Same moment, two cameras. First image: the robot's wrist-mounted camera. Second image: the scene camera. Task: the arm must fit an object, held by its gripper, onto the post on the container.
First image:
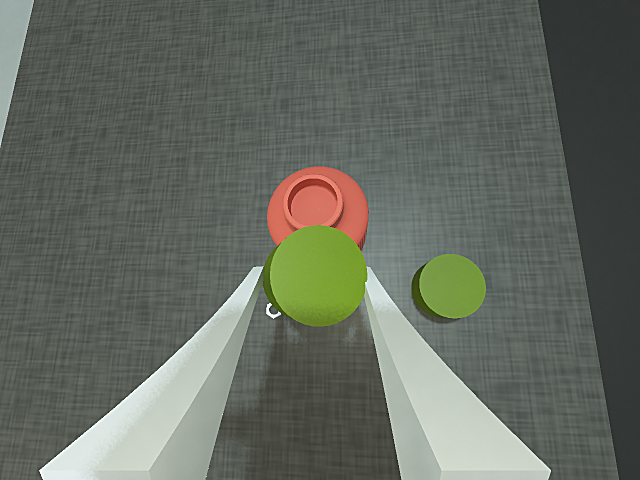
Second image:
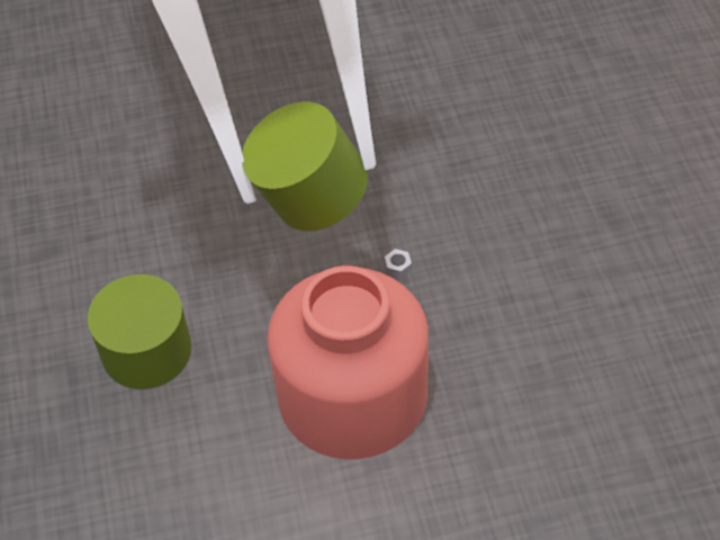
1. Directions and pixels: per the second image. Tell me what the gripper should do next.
Swing the object's back end 22 deg right, pivoting on its bottom. Shift the object 4.6 mm right and 38.5 mm towards the camera. Then slide it straight on.
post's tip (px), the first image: (312, 201)
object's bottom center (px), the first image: (304, 277)
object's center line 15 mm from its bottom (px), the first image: (312, 276)
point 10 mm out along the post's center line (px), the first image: (309, 194)
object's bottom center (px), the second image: (322, 189)
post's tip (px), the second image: (345, 301)
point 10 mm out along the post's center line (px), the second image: (343, 284)
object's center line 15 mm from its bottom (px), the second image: (303, 164)
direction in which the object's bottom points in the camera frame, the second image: [0.40, 0.51, 0.76]
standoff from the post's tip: 14.2 mm
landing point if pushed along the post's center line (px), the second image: (324, 214)
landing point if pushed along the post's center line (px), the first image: (308, 280)

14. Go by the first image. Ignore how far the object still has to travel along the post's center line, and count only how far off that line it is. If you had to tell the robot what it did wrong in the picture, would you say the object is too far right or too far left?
I'd say it's too far left.
